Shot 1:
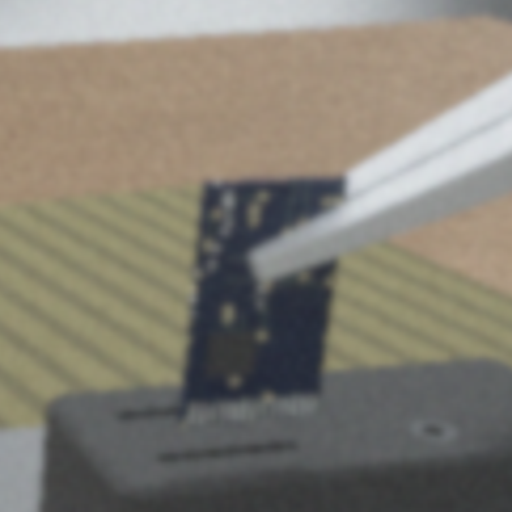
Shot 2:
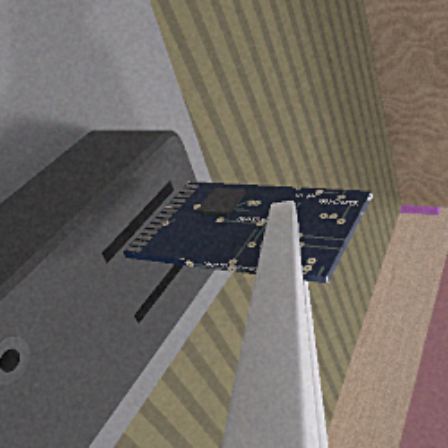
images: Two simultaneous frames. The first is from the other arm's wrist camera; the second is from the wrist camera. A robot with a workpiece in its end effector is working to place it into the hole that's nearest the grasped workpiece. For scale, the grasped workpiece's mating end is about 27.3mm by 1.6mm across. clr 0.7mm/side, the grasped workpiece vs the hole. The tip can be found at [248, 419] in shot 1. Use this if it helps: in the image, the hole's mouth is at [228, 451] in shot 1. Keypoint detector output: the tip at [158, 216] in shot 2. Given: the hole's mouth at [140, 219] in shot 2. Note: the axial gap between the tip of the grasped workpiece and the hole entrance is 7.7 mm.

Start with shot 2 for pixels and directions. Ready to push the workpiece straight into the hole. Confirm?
No. Move the workpiece 0.9 mm down in the image and 3.2 mm away from the camera. Then push it straight in.
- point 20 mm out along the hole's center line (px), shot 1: [239, 352]
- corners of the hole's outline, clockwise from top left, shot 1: [153, 455], [293, 441], [301, 448], [160, 462]
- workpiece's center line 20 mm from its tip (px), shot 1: [260, 317]
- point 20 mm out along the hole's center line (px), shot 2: [212, 225]
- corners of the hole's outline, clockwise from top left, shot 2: [170, 180], [174, 190], [106, 263], [101, 253]
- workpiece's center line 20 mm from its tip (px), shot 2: [235, 223]
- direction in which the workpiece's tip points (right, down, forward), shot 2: [-0.90, -0.09, 0.43]
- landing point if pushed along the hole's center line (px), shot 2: [131, 214]
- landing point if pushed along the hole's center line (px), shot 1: [243, 457]
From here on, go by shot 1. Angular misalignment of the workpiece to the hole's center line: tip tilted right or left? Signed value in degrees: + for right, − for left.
0
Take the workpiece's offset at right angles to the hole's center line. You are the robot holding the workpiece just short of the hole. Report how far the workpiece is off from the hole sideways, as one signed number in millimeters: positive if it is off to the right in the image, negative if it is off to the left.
+2.9 mm
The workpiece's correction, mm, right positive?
-2.9 mm
